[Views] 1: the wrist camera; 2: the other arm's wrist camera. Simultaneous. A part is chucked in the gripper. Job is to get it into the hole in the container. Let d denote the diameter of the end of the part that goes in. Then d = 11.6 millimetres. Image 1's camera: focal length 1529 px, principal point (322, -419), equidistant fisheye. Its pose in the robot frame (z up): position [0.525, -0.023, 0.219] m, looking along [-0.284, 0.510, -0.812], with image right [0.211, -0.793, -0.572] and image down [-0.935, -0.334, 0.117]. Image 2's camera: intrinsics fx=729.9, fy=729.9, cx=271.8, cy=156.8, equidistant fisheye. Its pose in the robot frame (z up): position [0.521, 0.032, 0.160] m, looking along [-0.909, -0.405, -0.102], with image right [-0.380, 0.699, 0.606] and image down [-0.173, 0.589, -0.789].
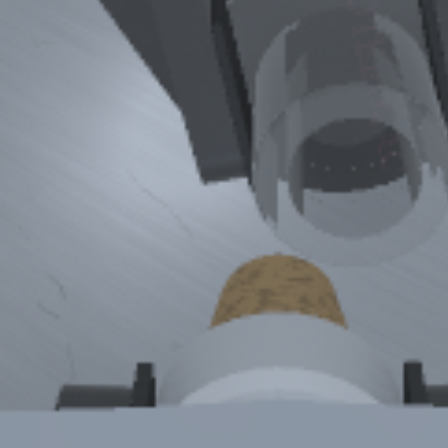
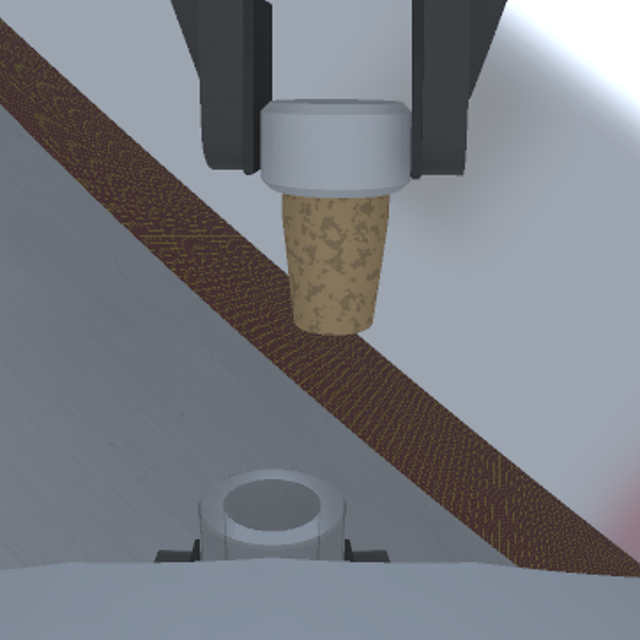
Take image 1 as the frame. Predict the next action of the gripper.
Move the part 7 mm right and 1 mm to the far side. Then slide it straight in.
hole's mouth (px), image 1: (354, 179)
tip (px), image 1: (278, 304)
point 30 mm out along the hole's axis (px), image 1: (375, 334)
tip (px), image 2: (333, 321)
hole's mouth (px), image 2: (272, 503)
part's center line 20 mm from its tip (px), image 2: (336, 144)
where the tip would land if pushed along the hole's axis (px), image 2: (327, 510)
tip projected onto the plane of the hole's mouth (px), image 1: (277, 176)
